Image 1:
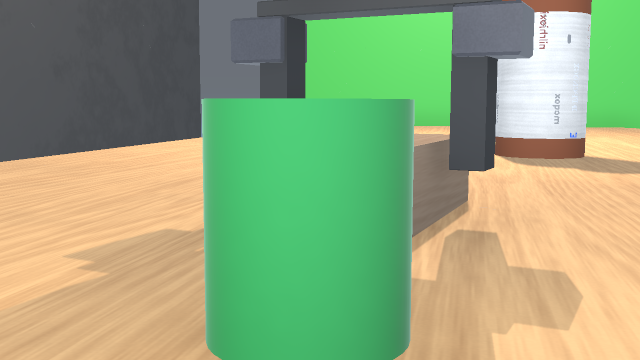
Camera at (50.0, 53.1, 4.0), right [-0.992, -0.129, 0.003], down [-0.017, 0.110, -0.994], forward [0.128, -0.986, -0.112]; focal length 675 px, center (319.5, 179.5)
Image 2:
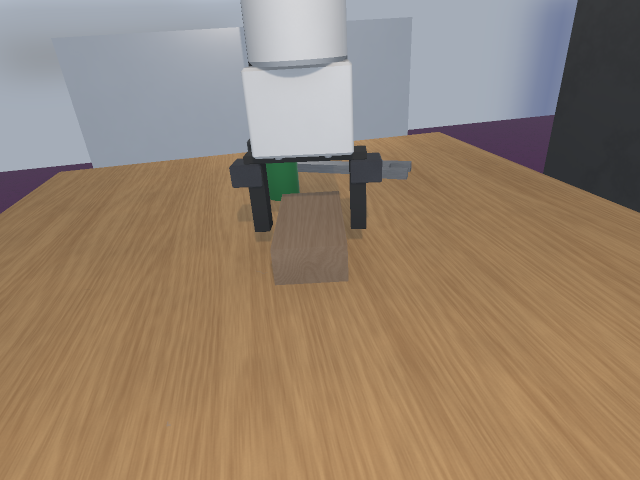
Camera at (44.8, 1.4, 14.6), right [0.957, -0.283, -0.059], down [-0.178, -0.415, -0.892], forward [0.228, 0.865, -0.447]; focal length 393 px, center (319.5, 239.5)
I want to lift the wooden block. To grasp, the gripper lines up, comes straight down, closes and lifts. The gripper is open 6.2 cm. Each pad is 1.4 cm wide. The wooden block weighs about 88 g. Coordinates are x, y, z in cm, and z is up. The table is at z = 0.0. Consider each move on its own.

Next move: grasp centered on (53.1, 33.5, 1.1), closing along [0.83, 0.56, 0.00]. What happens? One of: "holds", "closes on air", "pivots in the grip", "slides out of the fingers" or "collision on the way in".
collision on the way in

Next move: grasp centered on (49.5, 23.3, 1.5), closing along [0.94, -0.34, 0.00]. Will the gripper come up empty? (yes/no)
no

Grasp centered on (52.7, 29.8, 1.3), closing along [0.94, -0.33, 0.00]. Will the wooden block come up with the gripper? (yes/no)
no

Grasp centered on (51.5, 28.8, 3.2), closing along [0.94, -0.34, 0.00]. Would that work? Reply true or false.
false

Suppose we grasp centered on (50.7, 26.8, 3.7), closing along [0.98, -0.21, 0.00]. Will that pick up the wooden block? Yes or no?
No

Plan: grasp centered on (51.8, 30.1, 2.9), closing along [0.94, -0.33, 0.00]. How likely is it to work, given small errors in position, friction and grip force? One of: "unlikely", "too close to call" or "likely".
too close to call
